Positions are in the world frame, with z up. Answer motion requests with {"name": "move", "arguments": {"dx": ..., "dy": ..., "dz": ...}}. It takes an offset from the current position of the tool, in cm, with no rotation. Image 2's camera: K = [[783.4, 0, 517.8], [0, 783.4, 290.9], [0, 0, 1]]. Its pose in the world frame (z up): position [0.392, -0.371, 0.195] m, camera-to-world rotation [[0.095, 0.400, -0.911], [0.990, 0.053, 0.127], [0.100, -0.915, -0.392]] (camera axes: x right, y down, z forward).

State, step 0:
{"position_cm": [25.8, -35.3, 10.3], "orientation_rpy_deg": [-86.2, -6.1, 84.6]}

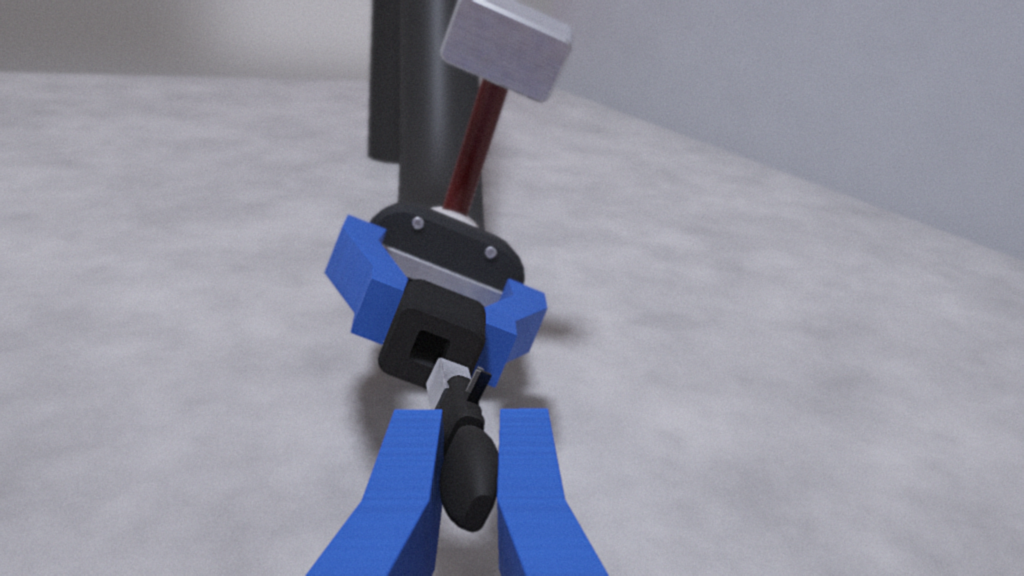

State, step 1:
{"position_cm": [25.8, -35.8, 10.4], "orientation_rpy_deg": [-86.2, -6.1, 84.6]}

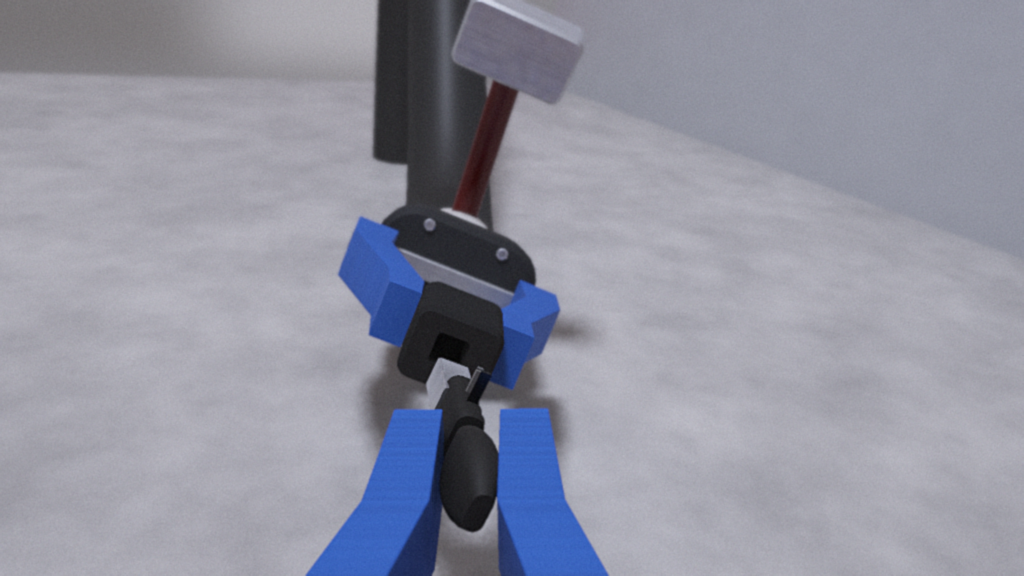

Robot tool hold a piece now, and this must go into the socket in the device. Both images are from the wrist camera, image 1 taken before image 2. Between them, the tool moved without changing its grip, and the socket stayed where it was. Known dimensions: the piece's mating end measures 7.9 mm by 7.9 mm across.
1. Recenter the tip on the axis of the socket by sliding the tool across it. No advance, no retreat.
{"name": "move", "arguments": {"dx": 0.0, "dy": -0.1, "dz": -0.2}}

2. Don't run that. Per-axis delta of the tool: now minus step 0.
[0.0, -0.5, 0.1]

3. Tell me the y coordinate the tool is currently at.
-35.8

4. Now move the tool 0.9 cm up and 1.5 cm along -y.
{"name": "move", "arguments": {"dx": 0.0, "dy": -1.5, "dz": 0.9}}
